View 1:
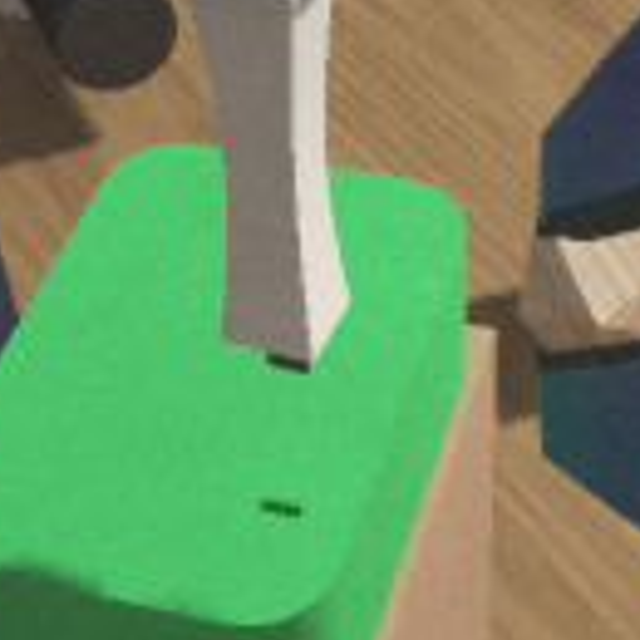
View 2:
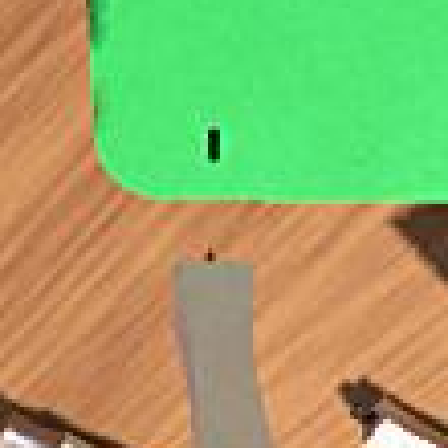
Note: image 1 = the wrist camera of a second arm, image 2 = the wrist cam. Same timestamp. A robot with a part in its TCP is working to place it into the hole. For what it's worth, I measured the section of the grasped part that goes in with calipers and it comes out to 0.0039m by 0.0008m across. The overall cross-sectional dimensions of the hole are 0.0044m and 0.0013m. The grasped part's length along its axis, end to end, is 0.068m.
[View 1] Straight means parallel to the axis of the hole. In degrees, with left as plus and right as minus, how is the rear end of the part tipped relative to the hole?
-2°
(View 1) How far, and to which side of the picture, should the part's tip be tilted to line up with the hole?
2° to the right
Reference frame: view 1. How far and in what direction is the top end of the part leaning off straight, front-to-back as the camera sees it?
4° away from the camera
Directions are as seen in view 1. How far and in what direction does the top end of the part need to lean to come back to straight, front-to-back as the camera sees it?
4° toward the camera
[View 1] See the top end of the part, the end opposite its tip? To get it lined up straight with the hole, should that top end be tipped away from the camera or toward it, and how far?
Toward the camera, 4 degrees.
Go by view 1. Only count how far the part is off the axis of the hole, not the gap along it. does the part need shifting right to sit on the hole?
no
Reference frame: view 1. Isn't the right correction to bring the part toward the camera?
No
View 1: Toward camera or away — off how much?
1.0 mm toward the camera.
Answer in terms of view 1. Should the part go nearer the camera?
No
